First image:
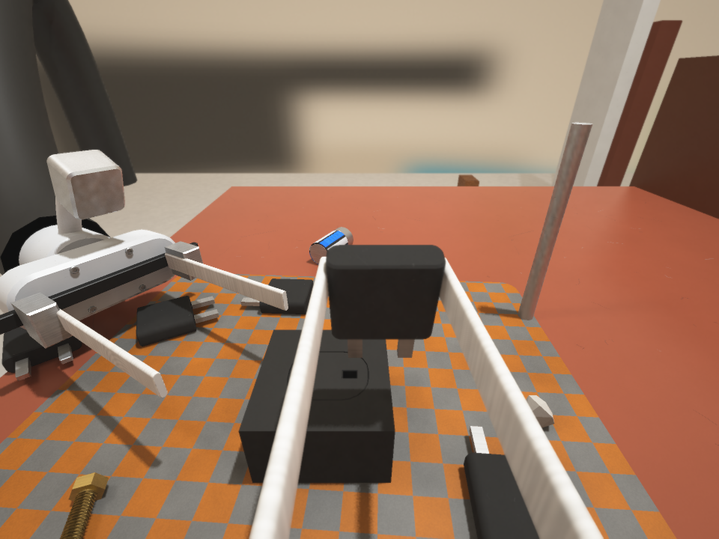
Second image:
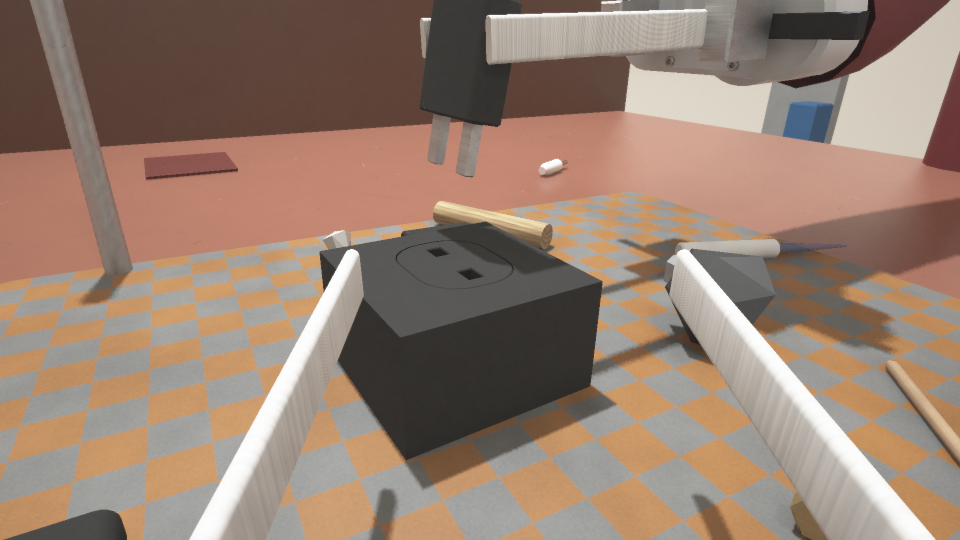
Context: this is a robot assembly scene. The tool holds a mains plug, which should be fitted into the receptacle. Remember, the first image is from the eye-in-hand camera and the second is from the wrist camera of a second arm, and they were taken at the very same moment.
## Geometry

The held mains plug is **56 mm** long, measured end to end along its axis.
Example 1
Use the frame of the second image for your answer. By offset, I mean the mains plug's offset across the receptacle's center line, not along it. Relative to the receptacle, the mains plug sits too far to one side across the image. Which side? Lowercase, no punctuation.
left

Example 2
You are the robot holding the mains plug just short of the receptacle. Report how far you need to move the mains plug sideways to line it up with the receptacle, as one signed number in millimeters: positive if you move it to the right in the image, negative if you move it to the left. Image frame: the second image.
+1 mm

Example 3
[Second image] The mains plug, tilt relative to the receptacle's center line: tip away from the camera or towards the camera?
towards

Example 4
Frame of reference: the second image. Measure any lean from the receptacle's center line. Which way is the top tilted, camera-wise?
Away from the camera.

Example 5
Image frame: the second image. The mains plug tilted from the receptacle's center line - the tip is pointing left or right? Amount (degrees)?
left, 9 degrees

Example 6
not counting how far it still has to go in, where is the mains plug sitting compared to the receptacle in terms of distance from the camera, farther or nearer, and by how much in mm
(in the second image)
farther, 28 mm

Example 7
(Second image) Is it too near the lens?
No
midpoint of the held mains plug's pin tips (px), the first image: (379, 354)
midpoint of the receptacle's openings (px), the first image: (328, 374)
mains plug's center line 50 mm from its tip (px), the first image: (384, 268)
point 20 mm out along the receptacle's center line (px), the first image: (326, 344)
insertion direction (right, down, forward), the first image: [0.00, 0.87, 0.49]
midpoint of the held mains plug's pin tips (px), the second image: (449, 169)
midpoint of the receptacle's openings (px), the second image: (453, 262)
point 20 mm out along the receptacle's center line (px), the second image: (453, 204)
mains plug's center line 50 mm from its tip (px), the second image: (472, 20)
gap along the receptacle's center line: 25 mm
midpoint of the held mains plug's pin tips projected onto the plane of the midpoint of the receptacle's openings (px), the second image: (449, 234)
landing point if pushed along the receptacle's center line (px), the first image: (378, 393)
